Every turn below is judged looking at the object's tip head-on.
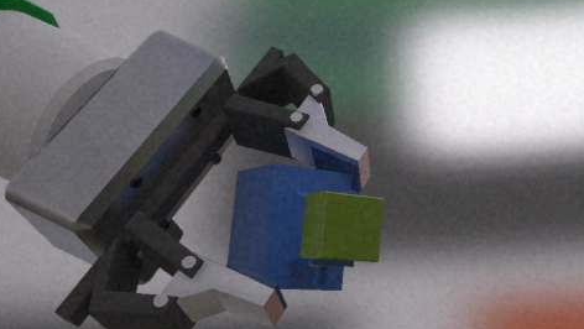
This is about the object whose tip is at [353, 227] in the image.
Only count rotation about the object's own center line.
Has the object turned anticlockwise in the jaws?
Yes
